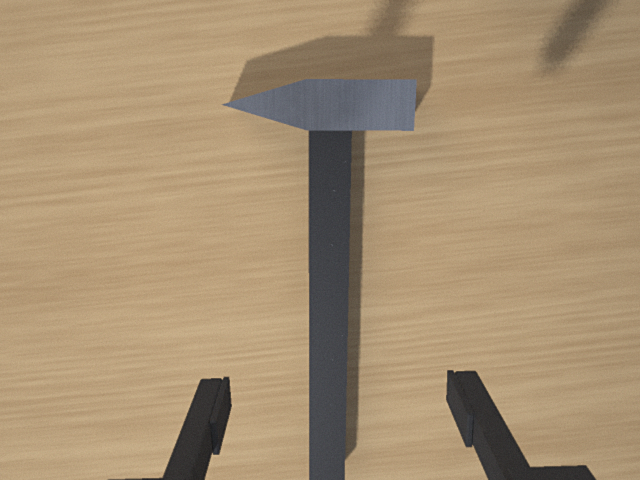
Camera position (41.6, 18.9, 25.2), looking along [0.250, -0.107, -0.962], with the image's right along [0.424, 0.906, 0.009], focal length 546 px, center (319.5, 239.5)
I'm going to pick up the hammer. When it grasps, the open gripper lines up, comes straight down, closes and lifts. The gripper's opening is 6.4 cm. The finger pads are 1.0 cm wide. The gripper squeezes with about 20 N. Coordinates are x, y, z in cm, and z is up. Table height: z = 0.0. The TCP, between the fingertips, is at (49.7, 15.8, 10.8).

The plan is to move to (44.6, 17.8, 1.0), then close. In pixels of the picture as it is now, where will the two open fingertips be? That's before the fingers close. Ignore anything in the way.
(249, 160) and (394, 156)

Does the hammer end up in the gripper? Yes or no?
Yes

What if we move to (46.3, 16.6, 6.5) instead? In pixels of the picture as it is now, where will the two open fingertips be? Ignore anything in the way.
(223, 240) and (402, 234)

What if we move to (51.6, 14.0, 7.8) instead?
(224, 406) and (400, 401)
